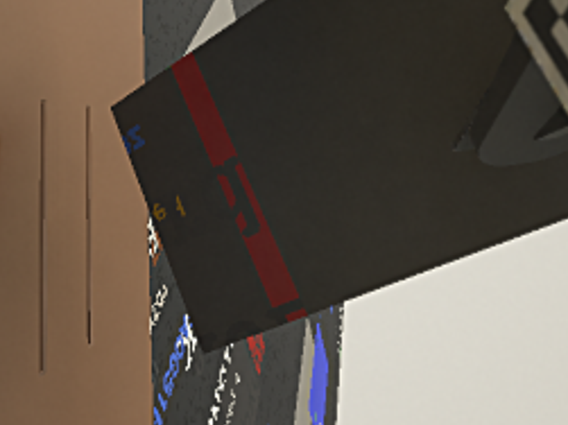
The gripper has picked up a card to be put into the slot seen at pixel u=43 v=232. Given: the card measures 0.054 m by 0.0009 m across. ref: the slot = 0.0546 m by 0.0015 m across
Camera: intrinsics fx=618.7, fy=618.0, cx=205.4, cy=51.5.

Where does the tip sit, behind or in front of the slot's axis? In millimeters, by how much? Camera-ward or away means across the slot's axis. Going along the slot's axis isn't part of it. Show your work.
Tip at [154, 222], slot at [43, 232]
Gap along the axis ≈ 21.9 mm
Pushed straight in, it lands at [63, 223]
Its miss has a component of 19.8 px away from the viewer
Scale that way ≈ 2.6 px/mm
Offset = 19.8 / 2.6 = 7.6 mm
Answer: Behind, 7.6 mm

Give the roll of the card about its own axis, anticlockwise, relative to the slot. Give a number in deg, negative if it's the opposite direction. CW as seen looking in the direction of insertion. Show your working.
Across its tip, its midline runs from [113, 113] to [201, 346]
Matched to the slot, that would run from [113, 113] to [200, 347]
So it's rolled about 1° anticlockwise
Answer: 1

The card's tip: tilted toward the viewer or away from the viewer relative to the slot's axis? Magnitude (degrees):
Away, 19 degrees

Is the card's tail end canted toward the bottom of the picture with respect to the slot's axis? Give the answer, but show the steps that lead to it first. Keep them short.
Tip at [154, 222]
50 mm back along its center line: [355, 115]
If it were straight, that would be at [403, 220]
The difference has a component of 99.8 px toward the top of the picture
At about 5.71 px/mm, that's 99.8 / 5.71 = 17.5 mm
Its tail end leans asin(17.5 / 50) = 20° that way, so its tip points toward the bottom of the picture
Answer: No

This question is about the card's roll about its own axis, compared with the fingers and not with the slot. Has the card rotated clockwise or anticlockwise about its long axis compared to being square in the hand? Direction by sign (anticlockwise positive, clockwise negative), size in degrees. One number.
22
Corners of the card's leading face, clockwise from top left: [111, 113], [114, 113], [202, 345], [199, 347]
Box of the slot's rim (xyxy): [41, 105, 45, 369]
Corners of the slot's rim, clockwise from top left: [41, 105], [45, 106], [45, 366], [41, 369]
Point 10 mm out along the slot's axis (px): [85, 232]
